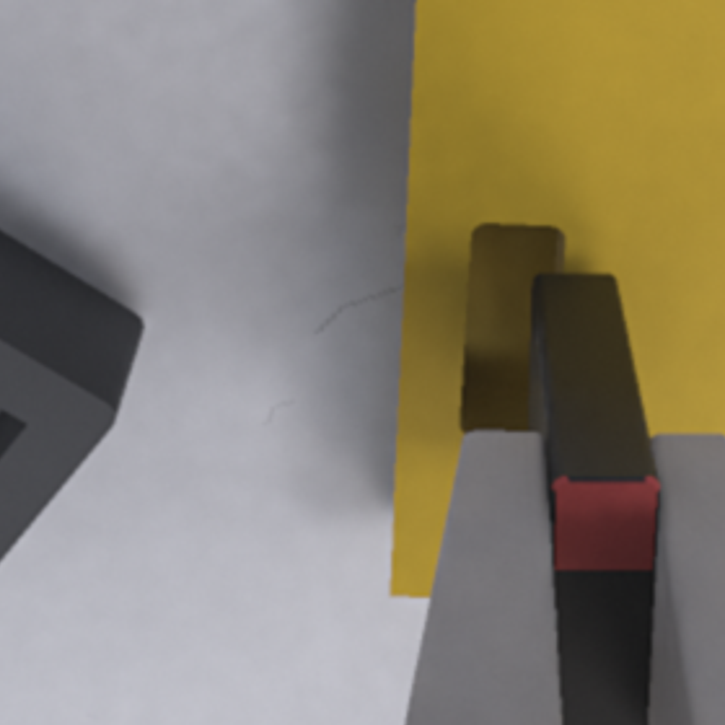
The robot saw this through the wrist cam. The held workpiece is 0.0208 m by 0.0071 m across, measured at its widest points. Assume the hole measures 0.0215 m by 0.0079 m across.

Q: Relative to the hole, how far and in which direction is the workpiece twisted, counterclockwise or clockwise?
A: It's twisted 2° counterclockwise.

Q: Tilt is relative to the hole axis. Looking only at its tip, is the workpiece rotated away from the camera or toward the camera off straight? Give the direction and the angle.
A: Away from the camera, 6°

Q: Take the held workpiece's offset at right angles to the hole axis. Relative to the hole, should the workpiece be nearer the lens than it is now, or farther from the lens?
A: Nearer

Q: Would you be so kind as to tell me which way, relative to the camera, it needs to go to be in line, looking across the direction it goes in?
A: Toward the camera

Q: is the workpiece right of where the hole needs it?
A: yes
